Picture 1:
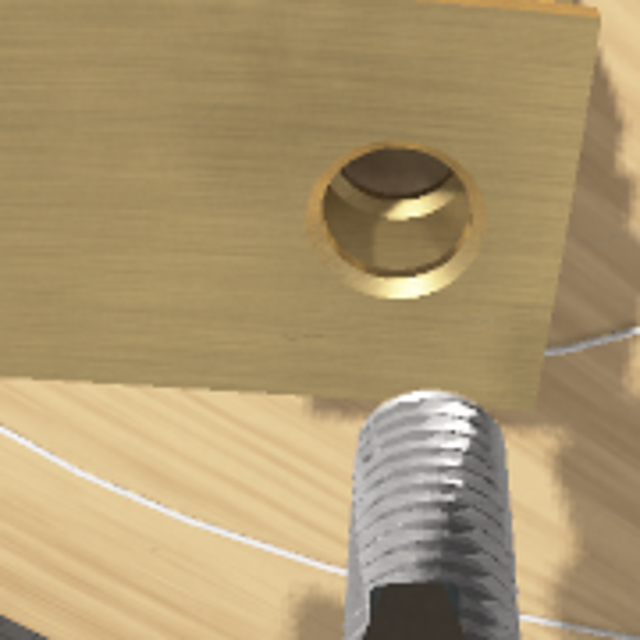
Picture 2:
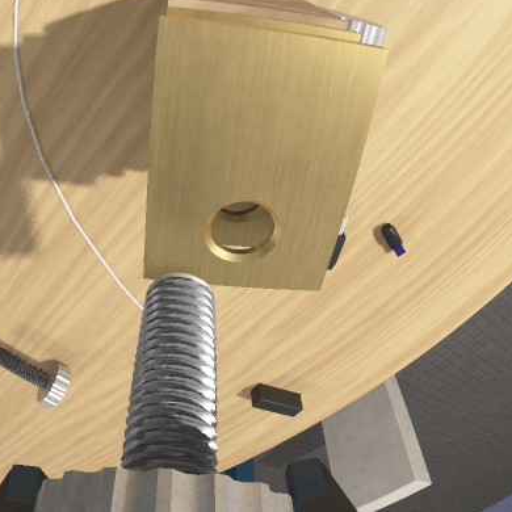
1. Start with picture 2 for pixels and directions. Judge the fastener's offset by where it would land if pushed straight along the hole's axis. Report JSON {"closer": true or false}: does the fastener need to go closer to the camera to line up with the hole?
{"closer": true}
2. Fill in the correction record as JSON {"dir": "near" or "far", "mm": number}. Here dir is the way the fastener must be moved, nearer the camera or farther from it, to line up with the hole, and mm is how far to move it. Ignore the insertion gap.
{"dir": "near", "mm": 3.5}
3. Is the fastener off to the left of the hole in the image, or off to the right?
It's off to the left.
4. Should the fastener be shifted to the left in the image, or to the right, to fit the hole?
It should be shifted to the right.
